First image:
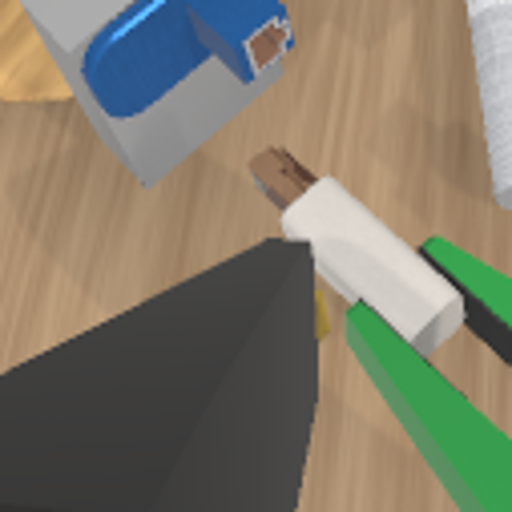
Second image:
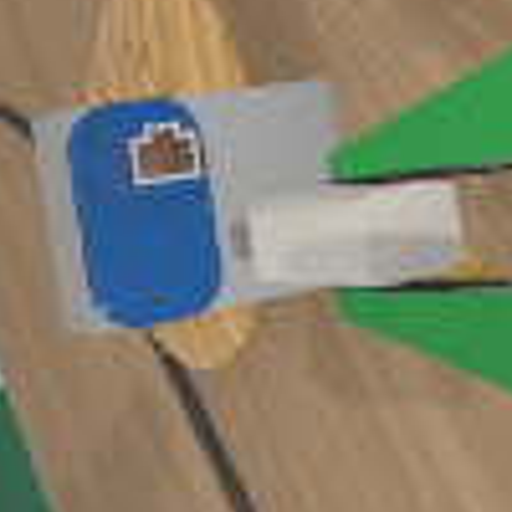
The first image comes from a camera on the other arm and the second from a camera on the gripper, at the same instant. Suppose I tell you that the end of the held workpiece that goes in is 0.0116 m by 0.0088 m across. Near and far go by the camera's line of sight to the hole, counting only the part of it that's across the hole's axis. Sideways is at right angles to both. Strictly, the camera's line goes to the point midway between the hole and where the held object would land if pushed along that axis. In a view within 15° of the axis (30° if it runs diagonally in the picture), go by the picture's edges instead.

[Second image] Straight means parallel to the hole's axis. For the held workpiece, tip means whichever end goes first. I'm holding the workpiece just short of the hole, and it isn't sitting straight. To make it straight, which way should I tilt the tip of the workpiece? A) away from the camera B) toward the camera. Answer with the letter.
B
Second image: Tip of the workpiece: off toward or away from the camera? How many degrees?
Away, 2°
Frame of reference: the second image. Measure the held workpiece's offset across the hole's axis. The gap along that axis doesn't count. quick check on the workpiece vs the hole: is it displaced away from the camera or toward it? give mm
away from the camera, 9 mm
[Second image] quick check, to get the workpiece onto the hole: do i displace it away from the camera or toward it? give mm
toward the camera, 9 mm
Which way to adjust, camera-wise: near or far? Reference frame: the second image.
Near.
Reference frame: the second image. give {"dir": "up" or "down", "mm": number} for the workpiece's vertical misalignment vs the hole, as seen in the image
{"dir": "down", "mm": 17}
